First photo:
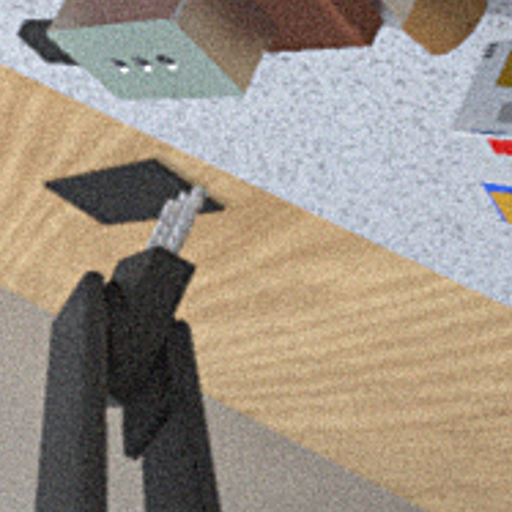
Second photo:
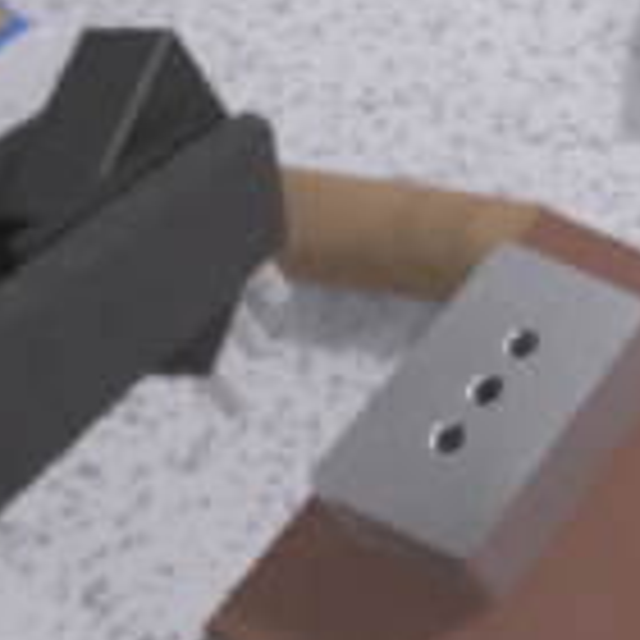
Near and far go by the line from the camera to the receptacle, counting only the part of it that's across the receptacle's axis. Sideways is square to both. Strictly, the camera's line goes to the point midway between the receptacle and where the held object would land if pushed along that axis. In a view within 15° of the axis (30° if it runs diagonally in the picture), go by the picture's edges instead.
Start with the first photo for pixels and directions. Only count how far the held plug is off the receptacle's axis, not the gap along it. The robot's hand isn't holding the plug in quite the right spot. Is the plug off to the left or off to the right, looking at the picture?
It's off to the right.
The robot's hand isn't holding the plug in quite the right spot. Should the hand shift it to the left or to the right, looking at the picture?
It should shift it to the left.
